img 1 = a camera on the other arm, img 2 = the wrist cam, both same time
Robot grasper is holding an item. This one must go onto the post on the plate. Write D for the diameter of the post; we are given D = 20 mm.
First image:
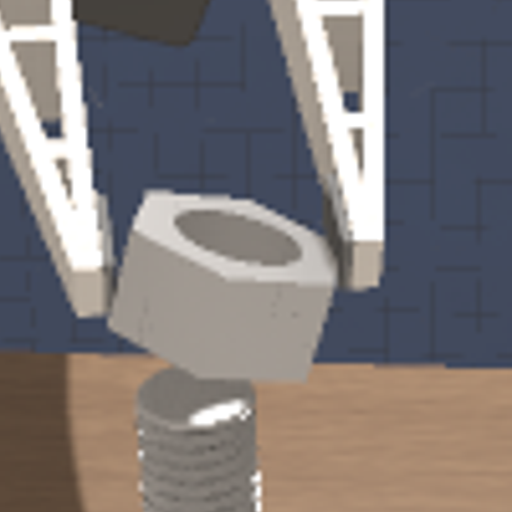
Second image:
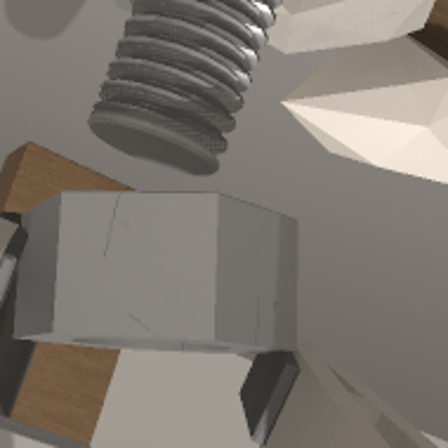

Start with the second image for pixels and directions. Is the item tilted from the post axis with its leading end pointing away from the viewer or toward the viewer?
away
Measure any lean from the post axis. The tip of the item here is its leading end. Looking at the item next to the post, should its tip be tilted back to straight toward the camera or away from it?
Its tip should be tilted back toward the camera.
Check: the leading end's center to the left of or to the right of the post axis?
right
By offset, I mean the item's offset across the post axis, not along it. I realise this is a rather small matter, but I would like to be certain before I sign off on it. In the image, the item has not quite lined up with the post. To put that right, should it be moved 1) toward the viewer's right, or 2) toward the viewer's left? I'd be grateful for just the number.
2
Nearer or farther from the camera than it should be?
nearer
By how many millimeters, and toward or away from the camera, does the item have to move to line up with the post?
2.7 mm away from the camera.
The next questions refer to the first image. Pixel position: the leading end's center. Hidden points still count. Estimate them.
(211, 333)
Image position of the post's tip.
(194, 392)
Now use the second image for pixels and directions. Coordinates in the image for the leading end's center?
(155, 216)
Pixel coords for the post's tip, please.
(151, 149)
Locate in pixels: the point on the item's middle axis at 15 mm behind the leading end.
(150, 329)
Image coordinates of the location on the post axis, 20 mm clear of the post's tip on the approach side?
(99, 285)
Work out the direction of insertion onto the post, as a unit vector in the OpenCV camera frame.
[0.36, -0.92, 0.12]
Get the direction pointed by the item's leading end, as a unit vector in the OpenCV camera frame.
[0.06, -0.98, 0.19]
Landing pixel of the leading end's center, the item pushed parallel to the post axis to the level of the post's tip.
(178, 155)
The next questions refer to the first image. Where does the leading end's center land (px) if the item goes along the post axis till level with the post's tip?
(214, 380)
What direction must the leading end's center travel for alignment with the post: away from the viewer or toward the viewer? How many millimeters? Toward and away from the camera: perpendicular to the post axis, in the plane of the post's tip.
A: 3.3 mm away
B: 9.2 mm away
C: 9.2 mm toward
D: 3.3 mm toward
D
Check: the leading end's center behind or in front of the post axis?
behind
